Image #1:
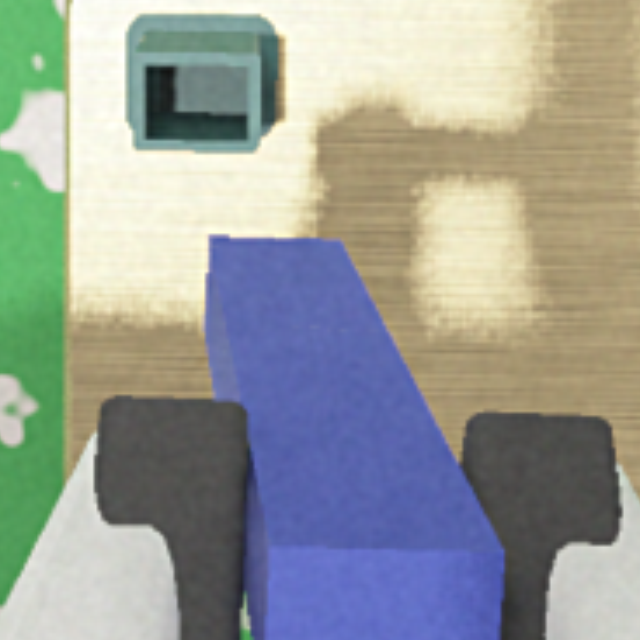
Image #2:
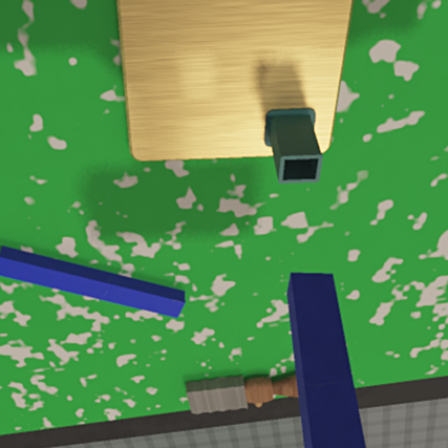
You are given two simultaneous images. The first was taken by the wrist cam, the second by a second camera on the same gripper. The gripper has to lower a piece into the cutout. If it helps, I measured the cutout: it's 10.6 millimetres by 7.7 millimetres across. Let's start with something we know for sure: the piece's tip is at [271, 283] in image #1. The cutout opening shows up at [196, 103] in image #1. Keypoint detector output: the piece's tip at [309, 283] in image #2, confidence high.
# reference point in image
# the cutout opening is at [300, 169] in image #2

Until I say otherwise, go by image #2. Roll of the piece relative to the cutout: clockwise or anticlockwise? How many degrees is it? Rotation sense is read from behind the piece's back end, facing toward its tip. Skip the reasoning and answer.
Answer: clockwise, 1.8°
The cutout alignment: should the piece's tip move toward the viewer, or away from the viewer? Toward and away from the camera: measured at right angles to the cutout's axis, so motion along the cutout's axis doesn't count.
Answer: away
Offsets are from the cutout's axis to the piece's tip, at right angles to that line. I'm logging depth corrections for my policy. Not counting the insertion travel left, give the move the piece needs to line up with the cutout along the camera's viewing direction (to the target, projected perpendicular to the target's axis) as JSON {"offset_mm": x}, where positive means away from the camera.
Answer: {"offset_mm": 8.6}
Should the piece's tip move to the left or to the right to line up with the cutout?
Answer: right
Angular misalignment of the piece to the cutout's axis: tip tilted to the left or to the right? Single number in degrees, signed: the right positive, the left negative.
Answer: 2.9
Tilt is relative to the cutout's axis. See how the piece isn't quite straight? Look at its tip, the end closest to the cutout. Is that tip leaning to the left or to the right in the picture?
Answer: Right
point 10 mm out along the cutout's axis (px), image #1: [194, 115]
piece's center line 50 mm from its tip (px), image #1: [325, 450]
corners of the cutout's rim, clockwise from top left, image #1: [144, 63], [249, 65], [248, 141], [143, 140]
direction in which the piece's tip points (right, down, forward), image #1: [-0.09, -0.19, 0.98]
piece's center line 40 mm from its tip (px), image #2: [329, 417]
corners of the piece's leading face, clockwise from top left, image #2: [290, 272], [333, 273], [327, 294], [286, 293]
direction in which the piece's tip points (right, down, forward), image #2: [0.06, -0.72, 0.69]
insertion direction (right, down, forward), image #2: [0.01, -0.72, 0.70]
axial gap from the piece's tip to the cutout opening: 60.2 mm
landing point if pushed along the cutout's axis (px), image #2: [279, 151]
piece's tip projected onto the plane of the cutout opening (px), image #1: [266, 170]
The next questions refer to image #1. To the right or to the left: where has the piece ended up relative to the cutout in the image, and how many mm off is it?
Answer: To the right, 7.1 mm
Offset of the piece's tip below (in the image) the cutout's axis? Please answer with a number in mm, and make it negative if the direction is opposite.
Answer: 7.0
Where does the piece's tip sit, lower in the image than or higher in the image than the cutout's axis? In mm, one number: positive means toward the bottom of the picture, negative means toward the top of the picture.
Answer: 7.0
